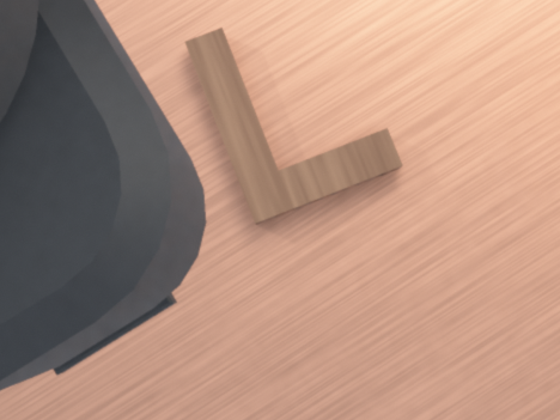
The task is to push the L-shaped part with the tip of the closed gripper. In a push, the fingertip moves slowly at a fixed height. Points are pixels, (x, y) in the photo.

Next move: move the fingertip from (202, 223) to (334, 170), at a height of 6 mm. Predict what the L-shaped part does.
It slides, and turns counterclockwise by about 40° (seen from above).
